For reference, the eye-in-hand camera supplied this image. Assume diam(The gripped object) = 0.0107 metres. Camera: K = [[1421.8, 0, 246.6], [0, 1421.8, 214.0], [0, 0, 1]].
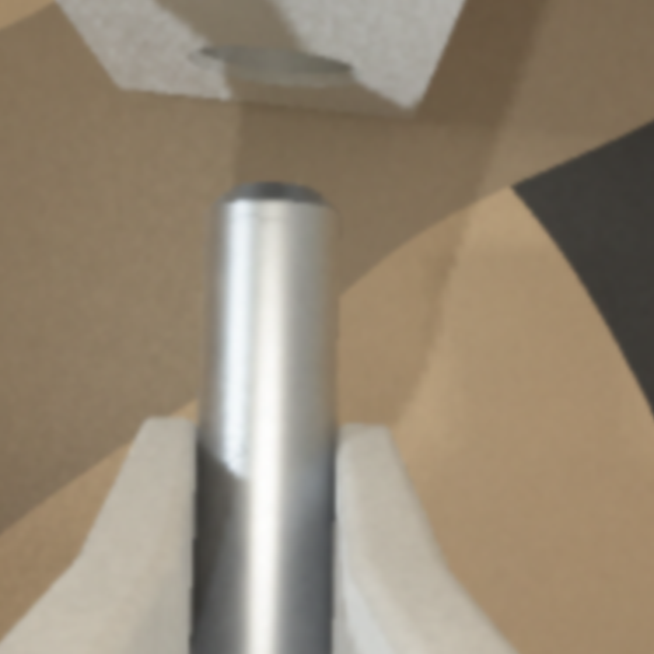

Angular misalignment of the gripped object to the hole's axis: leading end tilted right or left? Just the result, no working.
left
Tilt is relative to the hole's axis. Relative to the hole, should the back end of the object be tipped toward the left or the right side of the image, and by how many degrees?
Toward the left side, 5 degrees
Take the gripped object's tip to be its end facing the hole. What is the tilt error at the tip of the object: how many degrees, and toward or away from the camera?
6° away from the camera
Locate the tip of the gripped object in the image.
[273, 191]
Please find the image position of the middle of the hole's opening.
[275, 67]
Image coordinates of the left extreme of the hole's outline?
[197, 58]
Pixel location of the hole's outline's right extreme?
[353, 76]
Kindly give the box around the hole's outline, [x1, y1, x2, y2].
[197, 48, 353, 84]
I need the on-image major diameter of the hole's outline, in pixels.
157 px
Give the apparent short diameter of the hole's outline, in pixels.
31 px
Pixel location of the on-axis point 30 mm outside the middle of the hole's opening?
[232, 446]
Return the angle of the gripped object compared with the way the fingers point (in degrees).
66 degrees
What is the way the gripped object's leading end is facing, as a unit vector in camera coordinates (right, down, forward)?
[0.03, -0.98, 0.19]
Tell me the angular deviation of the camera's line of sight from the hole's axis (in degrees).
79 degrees
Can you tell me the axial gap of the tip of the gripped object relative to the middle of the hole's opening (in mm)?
10 mm
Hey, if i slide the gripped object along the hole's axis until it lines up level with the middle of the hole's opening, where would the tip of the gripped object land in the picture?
[287, 69]
